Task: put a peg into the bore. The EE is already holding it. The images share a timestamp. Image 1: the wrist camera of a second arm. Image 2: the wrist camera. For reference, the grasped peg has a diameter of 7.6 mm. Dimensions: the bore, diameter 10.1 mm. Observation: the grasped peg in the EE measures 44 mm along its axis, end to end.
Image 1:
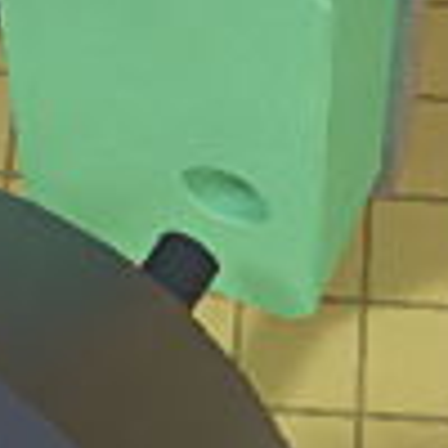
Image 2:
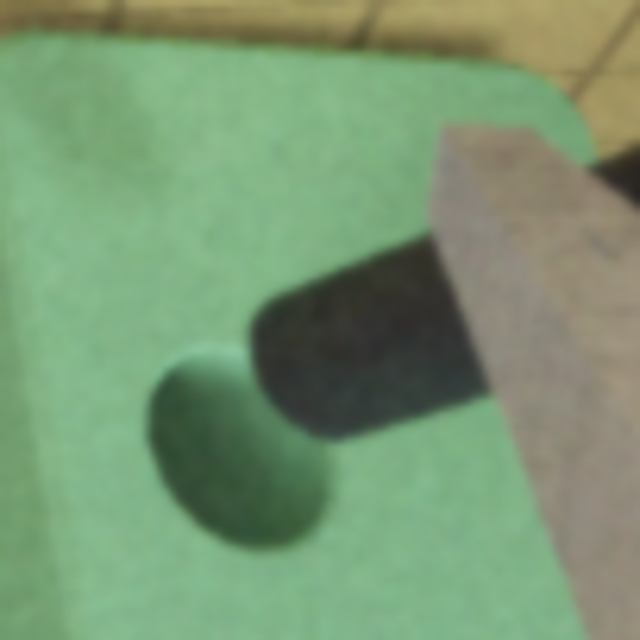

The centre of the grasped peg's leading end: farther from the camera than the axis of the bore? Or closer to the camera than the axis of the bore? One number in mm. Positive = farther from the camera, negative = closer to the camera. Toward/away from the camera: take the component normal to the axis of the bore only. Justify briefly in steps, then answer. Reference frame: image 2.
Image 2: tip at (314, 365), bore at (241, 447)
Image 1: tip at (190, 253), bore at (225, 197)
Let g be the gap along the axis, d the offset away from image 2's camera, and s the offset downward in image 2
s ≈ -2.1 mm
In image 2 it looks 5.3 mm out along the axis: 0.51 g + 0.86 d + 0.01 s = 5.3
In image 1 it looks 7.3 mm out along the axis: 0.88 g + 0.28 d - 0.38 s = 7.3
Solving: g = 6.7 mm, d = 2.2 mm
Final answer: 2.2
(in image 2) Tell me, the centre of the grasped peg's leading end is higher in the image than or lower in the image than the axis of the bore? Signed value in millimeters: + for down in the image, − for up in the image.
-2.1
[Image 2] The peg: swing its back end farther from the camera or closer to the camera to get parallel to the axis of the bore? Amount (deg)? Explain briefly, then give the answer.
Tip at (314, 365)
10 mm back along its center line: (441, 319)
If it were straight, that would be at (419, 318)
The difference has a component of 18.8 px farther from the camera
At about 17.57 px/mm, that's 18.8 / 17.57 = 1.1 mm
Its back end leans asin(1.1 / 10) = 6° that way, so its tip points closer to the camera
Final answer: Closer, 6 degrees
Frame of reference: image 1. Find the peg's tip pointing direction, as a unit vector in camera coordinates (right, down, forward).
[0.49, -0.73, 0.48]
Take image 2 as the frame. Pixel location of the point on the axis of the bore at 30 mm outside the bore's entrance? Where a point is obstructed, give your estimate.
(577, 306)
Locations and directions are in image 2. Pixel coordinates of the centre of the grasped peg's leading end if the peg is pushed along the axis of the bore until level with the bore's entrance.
(253, 393)
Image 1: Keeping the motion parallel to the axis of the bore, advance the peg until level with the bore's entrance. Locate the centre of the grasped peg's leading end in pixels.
(214, 206)
